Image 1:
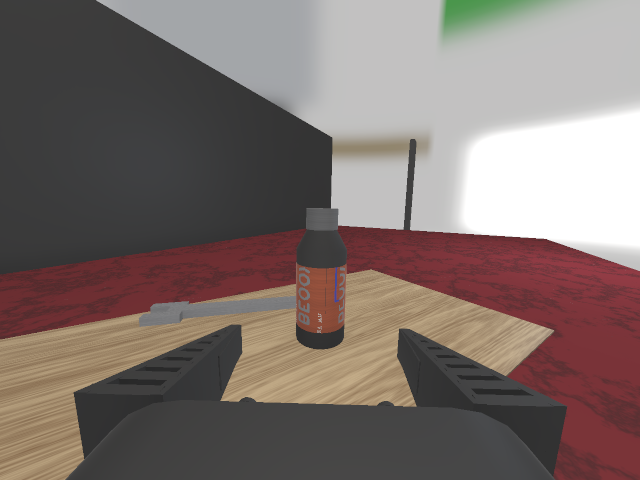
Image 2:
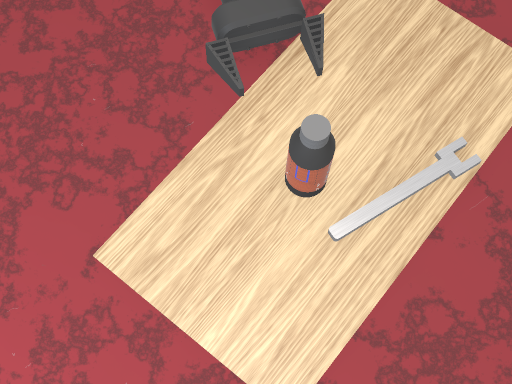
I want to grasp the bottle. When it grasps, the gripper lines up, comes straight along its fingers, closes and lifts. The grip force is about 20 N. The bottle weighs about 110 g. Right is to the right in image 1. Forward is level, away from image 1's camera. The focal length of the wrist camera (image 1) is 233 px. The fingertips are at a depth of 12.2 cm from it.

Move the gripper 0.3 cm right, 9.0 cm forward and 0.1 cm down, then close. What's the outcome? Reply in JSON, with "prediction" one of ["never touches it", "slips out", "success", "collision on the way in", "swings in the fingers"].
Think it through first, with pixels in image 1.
Open fingertips: (278, 282) and (368, 284)
Their height above the table: 5.1 cm
Way in: clear.
The fingers overlap it by 2.1 cm from their tips.
Width at the pads: 4.4 cm
Once gripped, the pads press on it about 10° from head-on.
Weight: about 110 g
Center of mass: (321, 282)
The pads can hold that.
Answer: {"prediction": "success"}

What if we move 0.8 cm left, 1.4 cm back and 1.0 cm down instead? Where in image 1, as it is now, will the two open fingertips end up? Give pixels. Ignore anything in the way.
(215, 374) and (388, 379)

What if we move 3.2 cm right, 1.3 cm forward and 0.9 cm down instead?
(304, 340) and (444, 343)

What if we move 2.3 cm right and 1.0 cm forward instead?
(288, 329) and (433, 333)

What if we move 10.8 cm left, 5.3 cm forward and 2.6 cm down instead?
(125, 329) and (231, 331)
